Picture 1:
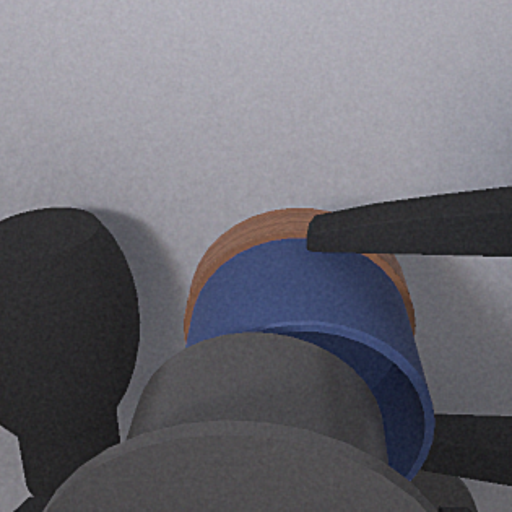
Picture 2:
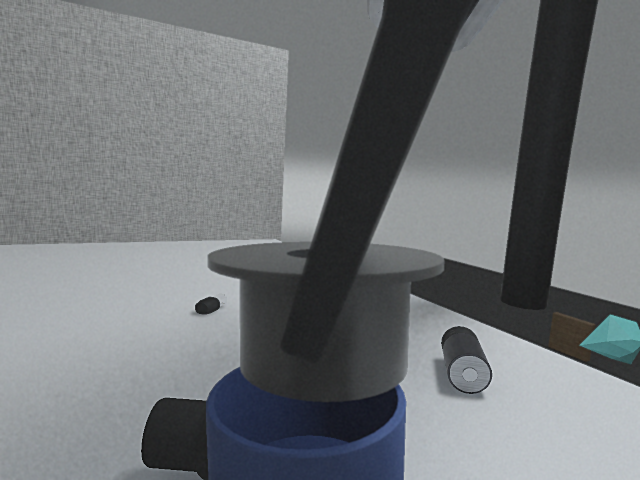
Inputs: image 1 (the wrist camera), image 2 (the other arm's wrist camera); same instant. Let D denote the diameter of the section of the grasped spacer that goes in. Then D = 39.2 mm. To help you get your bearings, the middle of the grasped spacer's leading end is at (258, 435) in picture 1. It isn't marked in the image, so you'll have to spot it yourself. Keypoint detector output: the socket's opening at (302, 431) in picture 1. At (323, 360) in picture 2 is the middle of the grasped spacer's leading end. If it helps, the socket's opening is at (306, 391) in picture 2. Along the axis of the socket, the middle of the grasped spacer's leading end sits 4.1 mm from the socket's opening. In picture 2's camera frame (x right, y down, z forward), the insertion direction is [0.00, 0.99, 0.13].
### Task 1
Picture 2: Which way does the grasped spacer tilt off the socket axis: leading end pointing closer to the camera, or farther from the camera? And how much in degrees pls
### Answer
closer, 2 deg
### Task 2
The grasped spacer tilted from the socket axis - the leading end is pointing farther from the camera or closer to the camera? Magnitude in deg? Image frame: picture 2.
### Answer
closer, 2 deg
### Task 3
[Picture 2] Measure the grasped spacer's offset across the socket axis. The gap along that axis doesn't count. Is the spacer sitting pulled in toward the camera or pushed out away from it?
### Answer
Pushed out away from the camera, 6.7 mm.
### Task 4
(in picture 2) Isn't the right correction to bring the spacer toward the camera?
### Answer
Yes
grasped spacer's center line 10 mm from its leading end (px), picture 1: (253, 491)
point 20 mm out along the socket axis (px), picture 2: (306, 304)
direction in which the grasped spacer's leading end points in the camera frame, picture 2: [-0.01, 0.99, 0.10]
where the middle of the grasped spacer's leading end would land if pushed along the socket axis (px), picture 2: (323, 376)
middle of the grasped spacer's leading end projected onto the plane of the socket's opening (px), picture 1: (259, 415)
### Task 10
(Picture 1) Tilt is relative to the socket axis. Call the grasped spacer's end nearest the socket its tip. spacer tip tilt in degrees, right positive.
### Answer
2
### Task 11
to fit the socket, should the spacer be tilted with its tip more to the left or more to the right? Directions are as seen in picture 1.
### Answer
left
